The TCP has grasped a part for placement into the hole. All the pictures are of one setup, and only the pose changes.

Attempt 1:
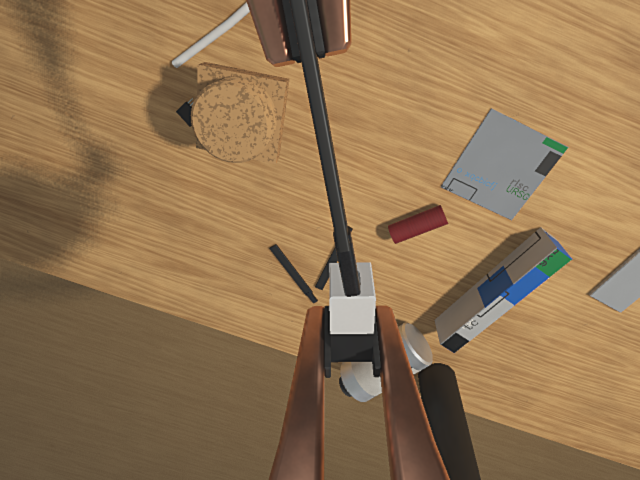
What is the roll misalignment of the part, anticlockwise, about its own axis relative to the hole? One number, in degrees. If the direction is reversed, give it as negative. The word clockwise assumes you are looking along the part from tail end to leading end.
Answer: 0.0
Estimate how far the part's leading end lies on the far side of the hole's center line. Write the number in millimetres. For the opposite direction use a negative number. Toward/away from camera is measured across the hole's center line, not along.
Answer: -7.5
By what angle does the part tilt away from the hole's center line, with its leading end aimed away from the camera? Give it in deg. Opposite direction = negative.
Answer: -13.0
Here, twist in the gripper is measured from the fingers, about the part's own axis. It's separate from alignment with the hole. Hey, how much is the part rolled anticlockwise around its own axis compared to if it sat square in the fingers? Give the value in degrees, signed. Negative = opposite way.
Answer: 0.0
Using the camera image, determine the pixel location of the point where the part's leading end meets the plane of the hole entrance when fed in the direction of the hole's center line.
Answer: (352, 300)
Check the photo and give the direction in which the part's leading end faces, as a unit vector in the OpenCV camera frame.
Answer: [0.19, 0.91, 0.37]

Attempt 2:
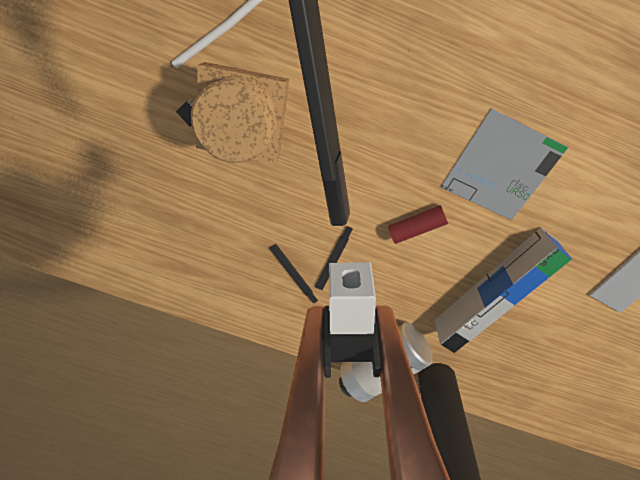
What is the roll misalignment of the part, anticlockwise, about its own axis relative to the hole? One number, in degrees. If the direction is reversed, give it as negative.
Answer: -12.7
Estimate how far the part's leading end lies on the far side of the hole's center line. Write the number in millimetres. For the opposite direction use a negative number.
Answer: -1.4
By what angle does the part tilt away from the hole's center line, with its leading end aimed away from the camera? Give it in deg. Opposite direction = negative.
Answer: -0.1
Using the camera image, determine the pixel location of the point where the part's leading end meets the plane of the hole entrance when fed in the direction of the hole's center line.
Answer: (340, 282)
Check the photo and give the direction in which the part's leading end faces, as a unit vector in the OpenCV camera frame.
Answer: [0.17, 0.80, 0.57]

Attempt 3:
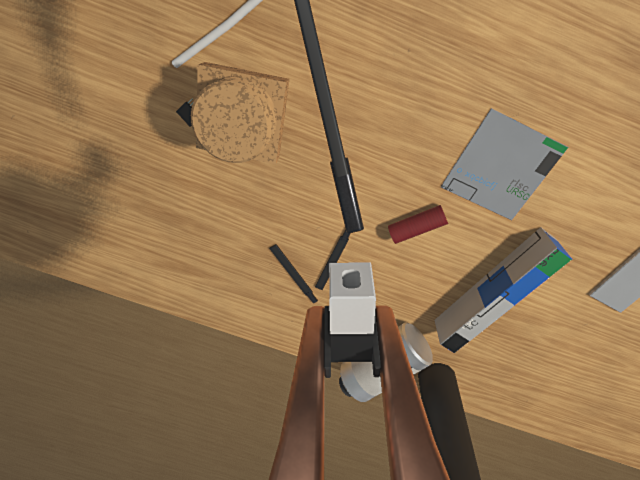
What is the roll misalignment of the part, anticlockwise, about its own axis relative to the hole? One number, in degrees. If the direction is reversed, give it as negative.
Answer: 1.2
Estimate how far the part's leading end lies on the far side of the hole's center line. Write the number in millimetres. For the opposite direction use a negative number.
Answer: -6.3
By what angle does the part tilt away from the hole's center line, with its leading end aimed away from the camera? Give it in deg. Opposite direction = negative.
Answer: -22.8
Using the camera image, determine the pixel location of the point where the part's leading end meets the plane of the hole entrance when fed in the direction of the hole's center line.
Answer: (353, 296)
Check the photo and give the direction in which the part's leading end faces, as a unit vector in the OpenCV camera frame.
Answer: [0.24, 0.95, 0.21]

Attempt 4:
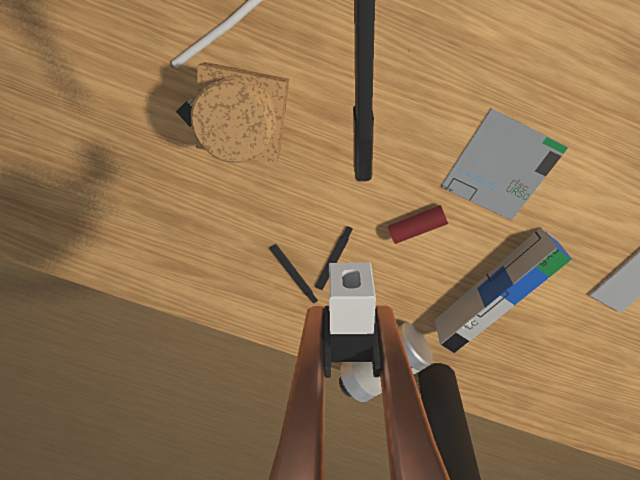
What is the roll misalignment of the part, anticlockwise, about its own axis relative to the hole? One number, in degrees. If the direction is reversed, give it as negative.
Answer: 0.5
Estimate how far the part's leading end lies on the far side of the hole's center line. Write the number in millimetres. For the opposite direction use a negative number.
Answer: 4.1
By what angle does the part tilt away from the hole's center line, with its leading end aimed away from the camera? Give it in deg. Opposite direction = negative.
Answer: 13.1
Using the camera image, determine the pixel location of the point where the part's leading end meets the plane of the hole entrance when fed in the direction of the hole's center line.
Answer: (359, 268)
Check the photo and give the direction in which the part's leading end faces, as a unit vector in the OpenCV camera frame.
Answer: [0.07, 0.65, 0.75]

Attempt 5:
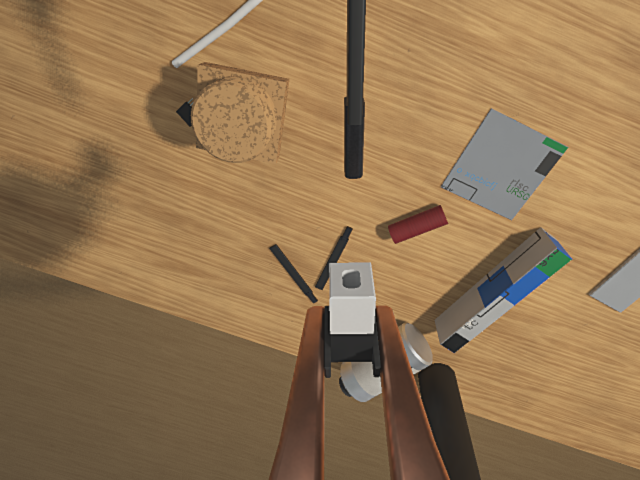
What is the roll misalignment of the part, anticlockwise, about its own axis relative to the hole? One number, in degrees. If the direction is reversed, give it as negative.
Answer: 0.0
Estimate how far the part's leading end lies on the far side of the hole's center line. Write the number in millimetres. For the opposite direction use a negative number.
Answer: 0.0
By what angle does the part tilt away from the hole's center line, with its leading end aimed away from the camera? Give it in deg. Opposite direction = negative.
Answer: 0.0
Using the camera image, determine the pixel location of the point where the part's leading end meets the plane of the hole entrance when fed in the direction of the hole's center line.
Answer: (351, 278)
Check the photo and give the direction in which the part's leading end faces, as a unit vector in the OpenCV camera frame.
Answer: [0.03, 0.81, 0.59]

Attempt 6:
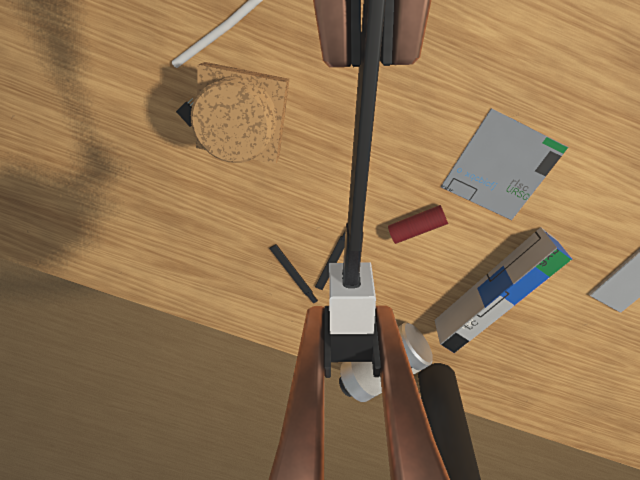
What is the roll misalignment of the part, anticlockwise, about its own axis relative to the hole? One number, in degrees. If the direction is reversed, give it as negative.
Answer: 1.6
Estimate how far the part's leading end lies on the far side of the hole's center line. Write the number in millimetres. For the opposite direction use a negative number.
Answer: 0.1
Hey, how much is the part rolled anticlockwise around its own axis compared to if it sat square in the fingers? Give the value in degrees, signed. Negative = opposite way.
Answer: 2.7
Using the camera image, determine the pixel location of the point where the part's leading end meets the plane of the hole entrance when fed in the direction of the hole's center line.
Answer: (350, 278)
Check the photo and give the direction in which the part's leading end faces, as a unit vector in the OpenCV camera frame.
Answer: [-0.02, 0.81, 0.59]

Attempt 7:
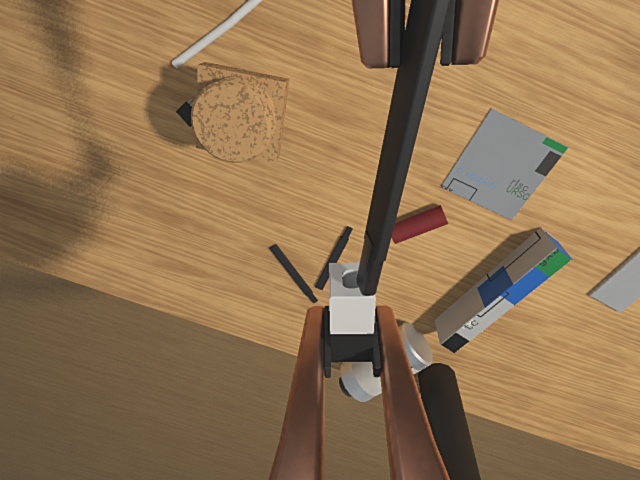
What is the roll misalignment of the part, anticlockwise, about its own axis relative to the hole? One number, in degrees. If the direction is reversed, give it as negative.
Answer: 12.7
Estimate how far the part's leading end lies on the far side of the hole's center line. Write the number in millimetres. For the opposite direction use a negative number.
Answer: -4.8
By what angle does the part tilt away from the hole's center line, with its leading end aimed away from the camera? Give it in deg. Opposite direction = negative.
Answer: 1.2
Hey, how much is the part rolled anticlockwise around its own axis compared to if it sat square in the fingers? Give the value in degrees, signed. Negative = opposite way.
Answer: 29.8
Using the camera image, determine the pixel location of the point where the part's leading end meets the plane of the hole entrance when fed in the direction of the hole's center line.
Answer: (365, 292)
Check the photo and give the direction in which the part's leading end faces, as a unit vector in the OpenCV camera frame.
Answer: [-0.09, 0.79, 0.61]
